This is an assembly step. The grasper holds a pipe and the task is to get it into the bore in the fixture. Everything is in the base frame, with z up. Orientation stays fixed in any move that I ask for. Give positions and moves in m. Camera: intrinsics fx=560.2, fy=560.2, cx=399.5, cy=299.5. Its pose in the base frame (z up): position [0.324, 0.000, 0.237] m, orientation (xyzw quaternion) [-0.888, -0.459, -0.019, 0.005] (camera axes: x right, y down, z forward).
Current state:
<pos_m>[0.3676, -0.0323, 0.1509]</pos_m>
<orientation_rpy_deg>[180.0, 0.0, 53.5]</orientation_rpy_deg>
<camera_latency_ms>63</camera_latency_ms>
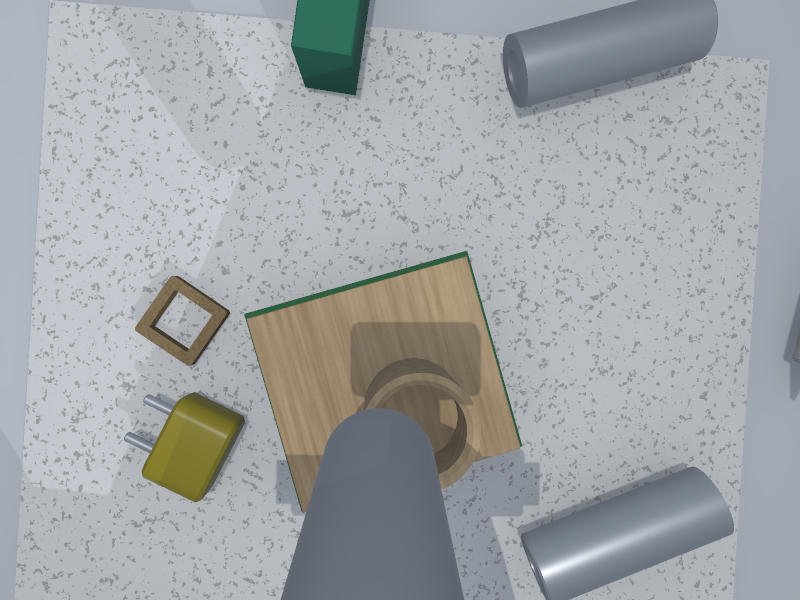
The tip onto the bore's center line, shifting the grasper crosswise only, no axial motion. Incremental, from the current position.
[0.0097, 0.0115, 0.0000]
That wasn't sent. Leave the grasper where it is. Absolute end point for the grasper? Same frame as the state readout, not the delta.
[0.3676, -0.0323, 0.1509]
